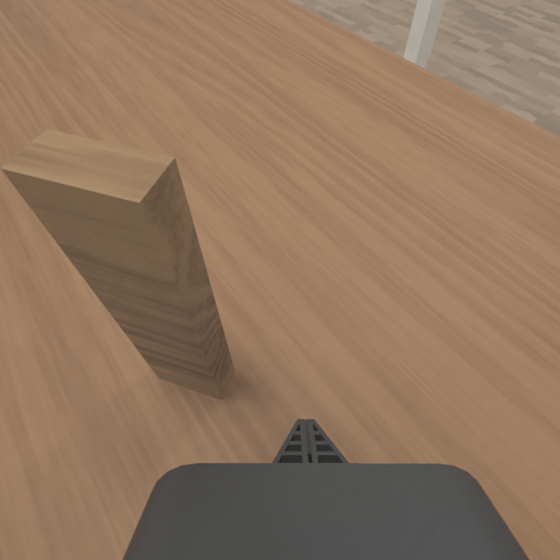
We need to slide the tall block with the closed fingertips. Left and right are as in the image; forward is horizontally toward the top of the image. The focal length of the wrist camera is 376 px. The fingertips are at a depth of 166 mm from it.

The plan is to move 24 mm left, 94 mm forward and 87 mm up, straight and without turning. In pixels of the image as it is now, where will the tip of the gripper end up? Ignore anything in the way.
[246, 122]

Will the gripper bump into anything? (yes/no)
yes
